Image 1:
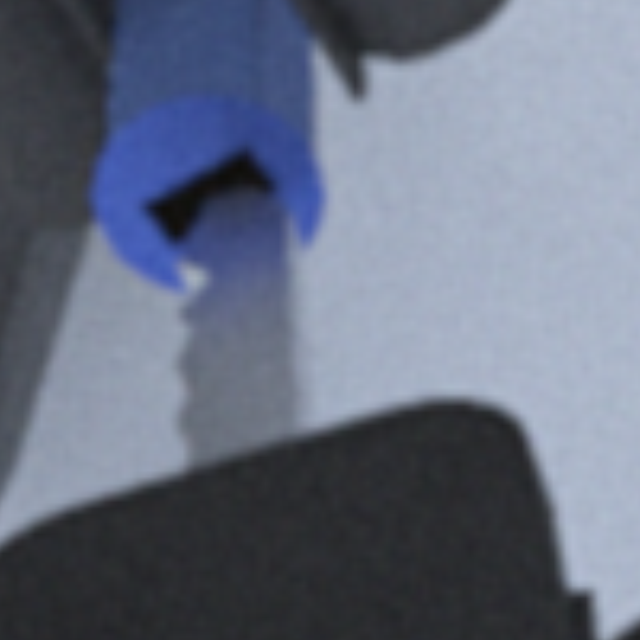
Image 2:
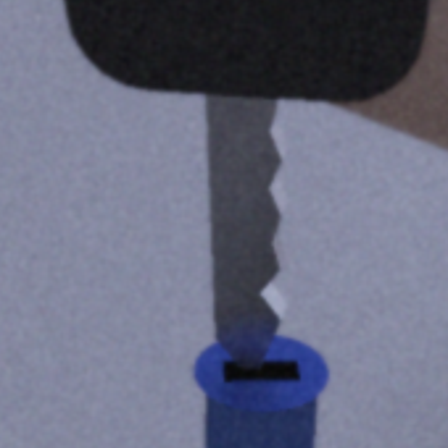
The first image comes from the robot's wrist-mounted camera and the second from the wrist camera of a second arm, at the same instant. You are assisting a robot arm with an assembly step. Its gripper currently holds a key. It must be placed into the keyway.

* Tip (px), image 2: (252, 359)
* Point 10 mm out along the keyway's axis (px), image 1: (206, 296)
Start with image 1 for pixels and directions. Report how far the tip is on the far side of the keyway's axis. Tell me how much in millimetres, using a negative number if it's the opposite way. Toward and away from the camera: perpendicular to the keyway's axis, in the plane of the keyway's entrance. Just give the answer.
1
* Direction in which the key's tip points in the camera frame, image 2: [0.03, 0.78, 0.62]
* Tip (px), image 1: (237, 215)
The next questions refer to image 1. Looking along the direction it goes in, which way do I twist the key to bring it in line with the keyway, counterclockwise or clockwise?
Twist it 13° counterclockwise.
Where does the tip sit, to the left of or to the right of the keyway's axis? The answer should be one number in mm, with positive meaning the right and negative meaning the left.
1
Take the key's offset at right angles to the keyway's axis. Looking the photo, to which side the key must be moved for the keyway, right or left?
Left
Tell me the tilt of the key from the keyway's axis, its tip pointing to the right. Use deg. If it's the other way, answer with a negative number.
-1
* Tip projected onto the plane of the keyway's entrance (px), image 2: (252, 361)
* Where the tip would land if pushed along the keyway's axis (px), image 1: (237, 212)
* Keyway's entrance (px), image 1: (209, 197)
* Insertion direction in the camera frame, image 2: [-0.01, 0.80, 0.60]
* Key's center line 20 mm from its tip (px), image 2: (248, 164)
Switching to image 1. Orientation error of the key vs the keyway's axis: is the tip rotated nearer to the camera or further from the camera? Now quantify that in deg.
3° further
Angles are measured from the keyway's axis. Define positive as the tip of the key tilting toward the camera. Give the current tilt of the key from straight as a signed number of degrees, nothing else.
-3
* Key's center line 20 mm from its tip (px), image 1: (242, 409)
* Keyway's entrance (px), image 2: (261, 371)
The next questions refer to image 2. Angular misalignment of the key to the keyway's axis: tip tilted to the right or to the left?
Right
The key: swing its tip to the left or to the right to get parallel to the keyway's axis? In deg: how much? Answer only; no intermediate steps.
2° left
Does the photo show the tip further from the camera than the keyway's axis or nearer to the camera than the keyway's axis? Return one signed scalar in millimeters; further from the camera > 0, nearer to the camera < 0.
2
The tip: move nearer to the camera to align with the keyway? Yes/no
Yes
